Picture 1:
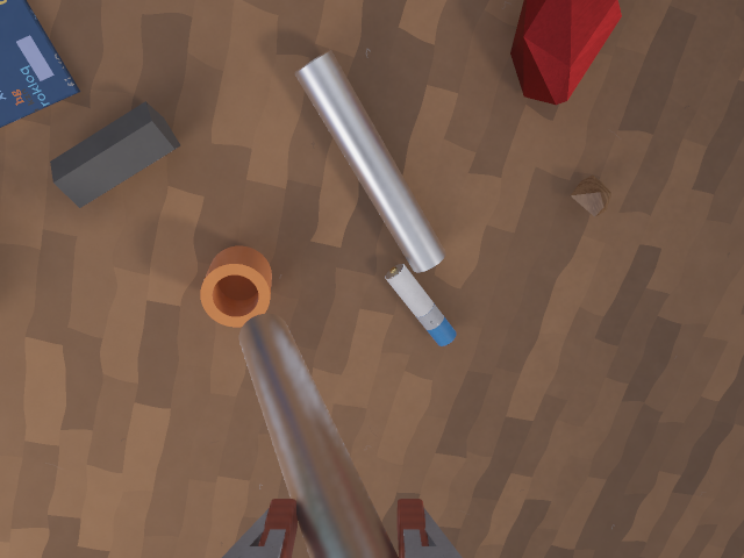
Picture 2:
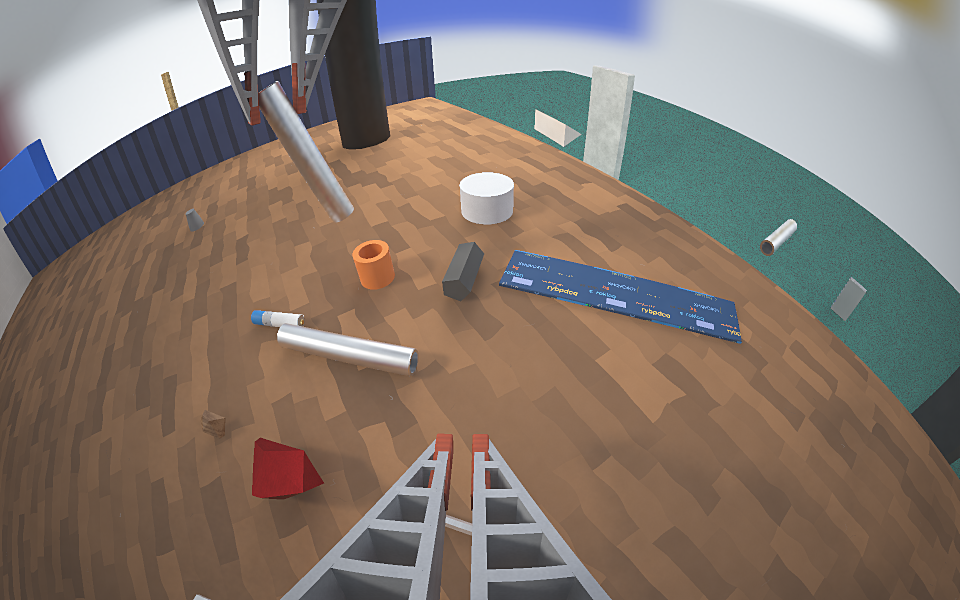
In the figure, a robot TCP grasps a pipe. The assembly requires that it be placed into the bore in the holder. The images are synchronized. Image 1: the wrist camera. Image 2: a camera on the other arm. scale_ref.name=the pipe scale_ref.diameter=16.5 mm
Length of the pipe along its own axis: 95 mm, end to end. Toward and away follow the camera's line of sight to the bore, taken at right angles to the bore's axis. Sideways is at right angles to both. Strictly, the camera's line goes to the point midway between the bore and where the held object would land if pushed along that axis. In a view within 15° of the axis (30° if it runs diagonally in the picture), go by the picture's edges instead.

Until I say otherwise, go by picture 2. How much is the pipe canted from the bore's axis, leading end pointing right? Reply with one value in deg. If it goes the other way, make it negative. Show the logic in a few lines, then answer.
Leading end at [342, 214]
50 mm back along its center line: [302, 150]
If it were straight, that would be at [324, 142]
The difference has a component of 23.3 px left
At about 1.7 px/mm, that's 23.3 / 1.7 = 13.7 mm
Its back end leans asin(13.7 / 50) = 16° that way, so its leading end points right
So: 16
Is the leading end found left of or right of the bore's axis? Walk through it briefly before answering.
Leading end at [342, 214], bore at [370, 250]
Gap along the axis ≈ 37.8 mm
Pushed straight in, it lands at [356, 259]
Its miss has a component of 15.9 px left
Scale that way ≈ 1.39 px/mm
Offset = 15.9 / 1.39 = 11.4 mm
So: left
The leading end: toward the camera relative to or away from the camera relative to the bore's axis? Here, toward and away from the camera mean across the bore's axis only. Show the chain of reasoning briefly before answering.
Picture 2: leading end at [342, 214], bore at [370, 250]
Picture 1: leading end at [263, 334], bore at [235, 296]
Let g be the gap along the axis, d the offset away from picture 2's camera, and s the offset to the right in picture 2
s ≈ -11.4 mm
In picture 2 it looks 28.1 mm out along the axis: 0.82 g + 0.57 d + 0.01 s = 28.1
In picture 1 it looks 10.5 mm out along the axis: 0.37 g + 0.92 d - 0.1 s = 10.5
Solving: g = 37.9 mm, d = -5.1 mm
So: toward
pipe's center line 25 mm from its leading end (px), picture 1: [281, 379]
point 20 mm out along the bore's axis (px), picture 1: [230, 316]
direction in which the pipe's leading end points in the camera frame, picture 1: [-0.38, -0.46, 0.80]
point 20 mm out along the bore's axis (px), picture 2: [364, 227]
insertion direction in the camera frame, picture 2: [0.03, 0.71, 0.71]
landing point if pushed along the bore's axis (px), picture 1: [267, 294]
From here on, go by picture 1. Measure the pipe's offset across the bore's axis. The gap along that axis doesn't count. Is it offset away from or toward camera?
Toward
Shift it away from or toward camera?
Away
